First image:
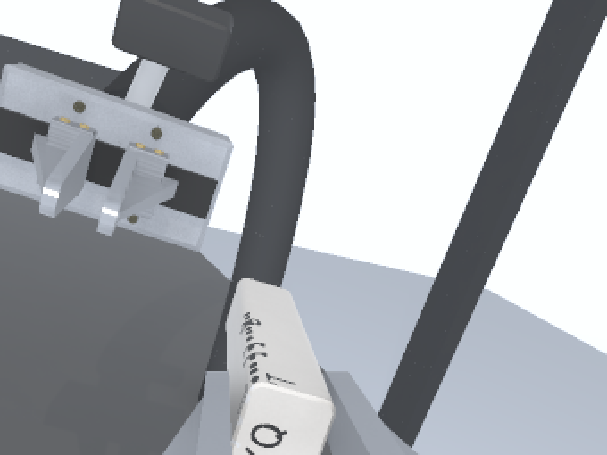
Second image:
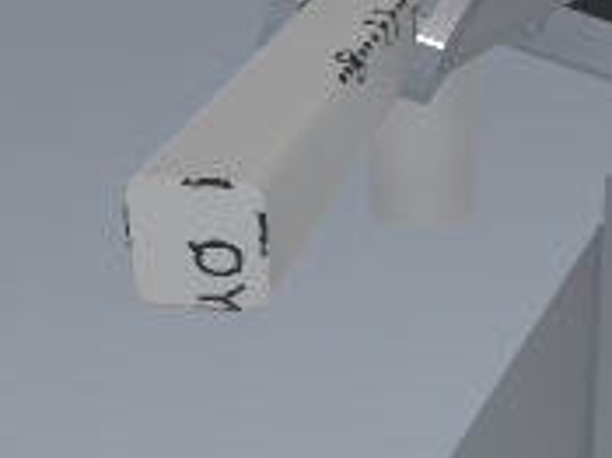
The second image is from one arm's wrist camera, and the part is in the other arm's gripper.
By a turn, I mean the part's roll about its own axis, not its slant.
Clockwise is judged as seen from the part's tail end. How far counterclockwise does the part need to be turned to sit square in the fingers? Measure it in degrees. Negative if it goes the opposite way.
16.7
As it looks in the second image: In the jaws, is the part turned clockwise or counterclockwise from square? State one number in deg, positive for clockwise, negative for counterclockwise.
-16.7
